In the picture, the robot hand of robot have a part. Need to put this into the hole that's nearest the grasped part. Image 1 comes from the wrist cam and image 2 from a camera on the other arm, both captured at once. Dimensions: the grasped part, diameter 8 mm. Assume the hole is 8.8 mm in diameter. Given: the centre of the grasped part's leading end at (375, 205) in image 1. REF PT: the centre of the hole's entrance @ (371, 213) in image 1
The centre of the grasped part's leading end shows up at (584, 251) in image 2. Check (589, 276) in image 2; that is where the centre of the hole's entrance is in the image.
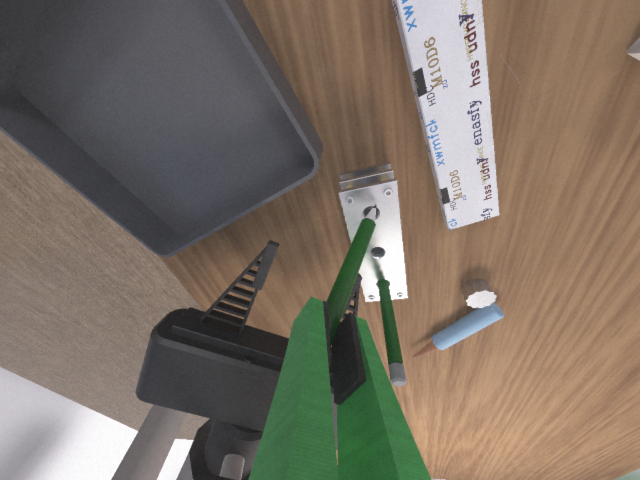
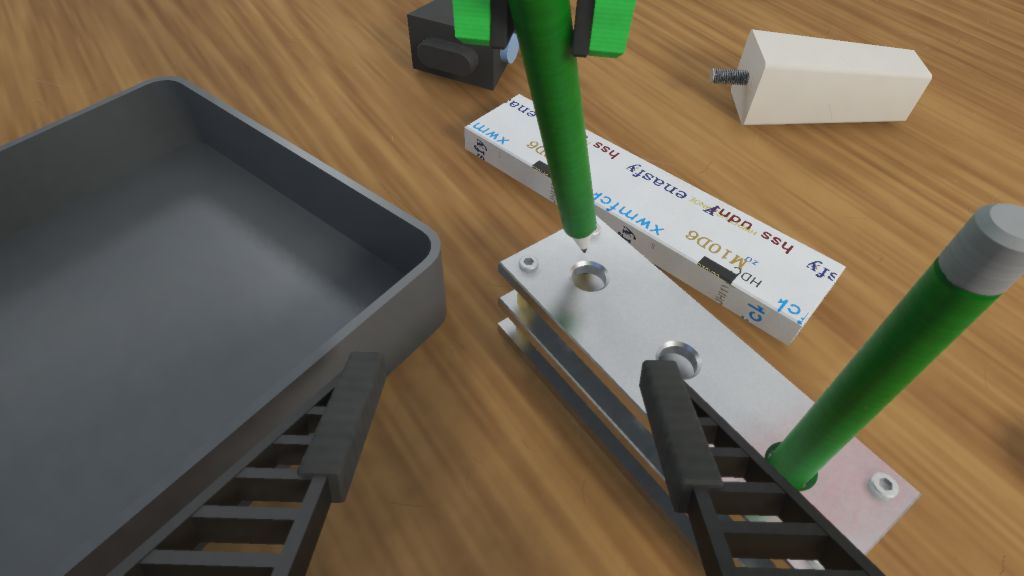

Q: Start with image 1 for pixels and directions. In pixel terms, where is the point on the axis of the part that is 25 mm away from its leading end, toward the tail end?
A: (363, 235)
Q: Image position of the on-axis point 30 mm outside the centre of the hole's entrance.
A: (375, 245)
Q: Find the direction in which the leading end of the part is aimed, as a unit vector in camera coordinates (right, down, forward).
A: [0.39, -0.71, 0.58]
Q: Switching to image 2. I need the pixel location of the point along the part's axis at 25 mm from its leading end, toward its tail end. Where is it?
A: (576, 204)
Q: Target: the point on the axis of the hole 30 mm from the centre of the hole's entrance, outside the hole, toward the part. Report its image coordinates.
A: (606, 183)
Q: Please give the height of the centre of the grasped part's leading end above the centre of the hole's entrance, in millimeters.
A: 1.6
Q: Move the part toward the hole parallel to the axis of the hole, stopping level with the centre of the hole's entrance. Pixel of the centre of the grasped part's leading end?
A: (583, 255)
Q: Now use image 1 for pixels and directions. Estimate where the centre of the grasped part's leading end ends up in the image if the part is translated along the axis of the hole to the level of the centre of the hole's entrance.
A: (375, 203)
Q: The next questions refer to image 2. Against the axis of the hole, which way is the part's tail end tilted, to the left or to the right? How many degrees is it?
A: 8 degrees left
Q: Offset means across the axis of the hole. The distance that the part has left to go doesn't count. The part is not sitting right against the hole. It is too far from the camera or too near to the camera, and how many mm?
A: Too far from the camera, by 6.6 mm.
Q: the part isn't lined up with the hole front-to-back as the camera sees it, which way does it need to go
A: forward, toward the camera
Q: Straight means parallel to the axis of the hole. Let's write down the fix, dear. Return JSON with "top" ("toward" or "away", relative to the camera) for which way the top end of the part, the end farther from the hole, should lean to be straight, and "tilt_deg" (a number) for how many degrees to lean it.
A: {"top": "away", "tilt_deg": 20}
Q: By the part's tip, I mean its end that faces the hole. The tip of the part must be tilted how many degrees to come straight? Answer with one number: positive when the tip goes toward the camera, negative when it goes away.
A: +20°
